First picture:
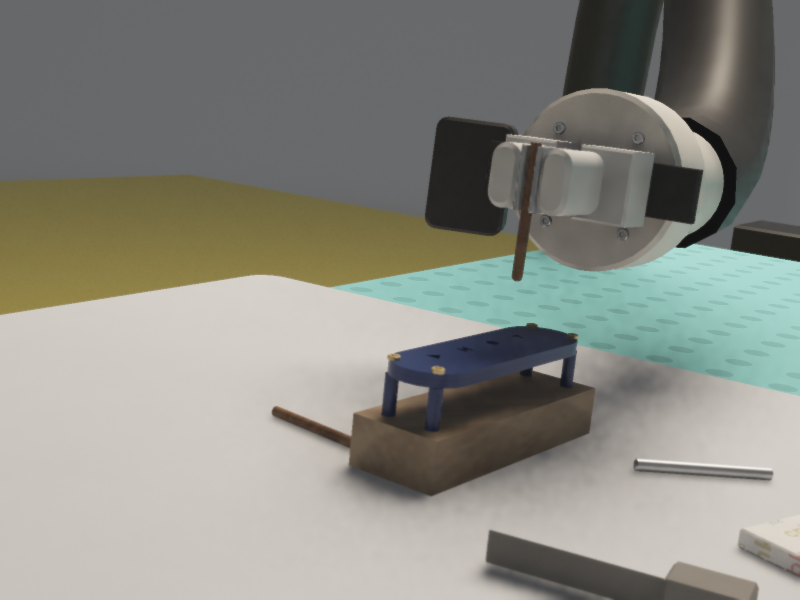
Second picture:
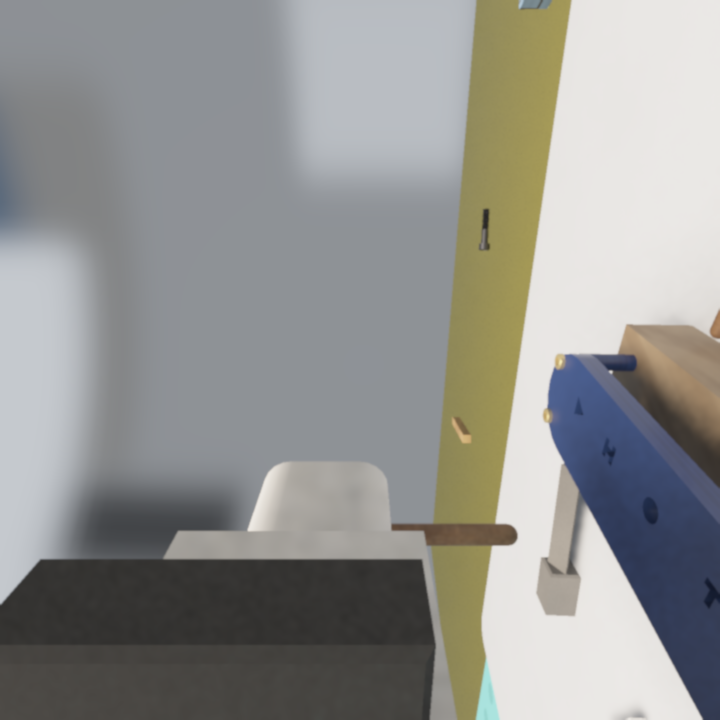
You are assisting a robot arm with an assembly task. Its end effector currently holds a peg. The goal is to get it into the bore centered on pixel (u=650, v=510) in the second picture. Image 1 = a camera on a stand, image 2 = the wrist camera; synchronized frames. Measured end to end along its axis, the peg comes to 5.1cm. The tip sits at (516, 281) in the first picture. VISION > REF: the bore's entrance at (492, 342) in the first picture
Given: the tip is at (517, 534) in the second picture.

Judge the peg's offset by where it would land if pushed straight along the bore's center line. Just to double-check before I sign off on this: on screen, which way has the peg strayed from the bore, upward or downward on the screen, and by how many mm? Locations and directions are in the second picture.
Downward, 5.4 mm

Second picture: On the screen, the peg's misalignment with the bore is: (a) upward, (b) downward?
(b) downward

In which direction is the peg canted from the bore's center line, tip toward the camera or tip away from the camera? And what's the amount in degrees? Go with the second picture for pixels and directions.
Away, 2 degrees

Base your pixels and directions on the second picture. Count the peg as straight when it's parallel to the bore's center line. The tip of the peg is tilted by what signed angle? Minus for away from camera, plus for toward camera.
-2°

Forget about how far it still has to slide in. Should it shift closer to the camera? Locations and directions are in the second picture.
Yes

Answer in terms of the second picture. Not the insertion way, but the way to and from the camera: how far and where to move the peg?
3.7 mm closer to the camera

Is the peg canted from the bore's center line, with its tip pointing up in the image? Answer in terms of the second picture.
Yes

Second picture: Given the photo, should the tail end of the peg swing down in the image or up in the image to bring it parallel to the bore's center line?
Up
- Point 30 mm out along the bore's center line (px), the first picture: (501, 264)
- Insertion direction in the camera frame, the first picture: [-0.10, 0.97, 0.20]
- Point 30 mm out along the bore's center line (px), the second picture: (493, 505)
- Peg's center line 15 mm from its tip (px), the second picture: (442, 534)
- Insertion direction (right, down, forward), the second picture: [1.00, 0.02, -0.04]
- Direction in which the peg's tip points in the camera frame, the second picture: [1.00, 0.00, 0.00]
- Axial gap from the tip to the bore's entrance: 24.7 mm
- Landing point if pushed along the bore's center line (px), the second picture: (644, 539)
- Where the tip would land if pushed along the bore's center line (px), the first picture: (508, 346)

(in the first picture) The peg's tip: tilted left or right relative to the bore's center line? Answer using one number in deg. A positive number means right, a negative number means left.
-1

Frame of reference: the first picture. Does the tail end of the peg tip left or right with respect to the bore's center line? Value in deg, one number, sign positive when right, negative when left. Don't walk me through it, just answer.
1

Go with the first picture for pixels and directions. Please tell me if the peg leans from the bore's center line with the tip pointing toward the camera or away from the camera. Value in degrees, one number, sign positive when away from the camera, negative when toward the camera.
-2

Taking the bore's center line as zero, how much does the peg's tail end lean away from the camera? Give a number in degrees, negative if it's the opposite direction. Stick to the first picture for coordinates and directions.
2
